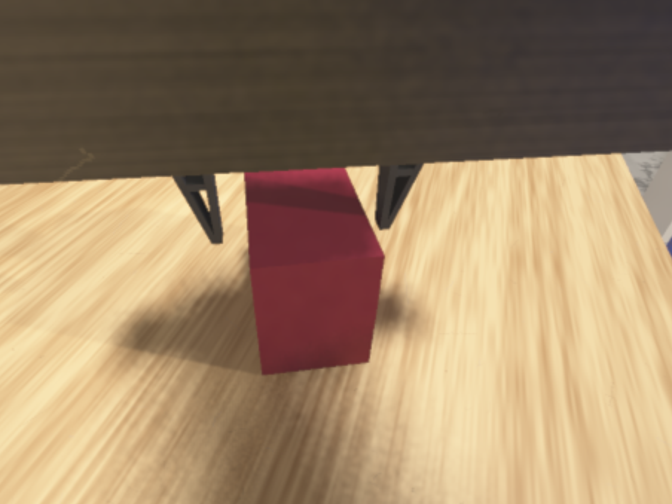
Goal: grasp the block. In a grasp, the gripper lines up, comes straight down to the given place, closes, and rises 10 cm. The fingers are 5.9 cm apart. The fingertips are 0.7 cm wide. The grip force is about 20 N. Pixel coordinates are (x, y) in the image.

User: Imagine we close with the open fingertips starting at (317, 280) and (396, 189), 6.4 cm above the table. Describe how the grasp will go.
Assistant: The fingers miss it, and close on air.
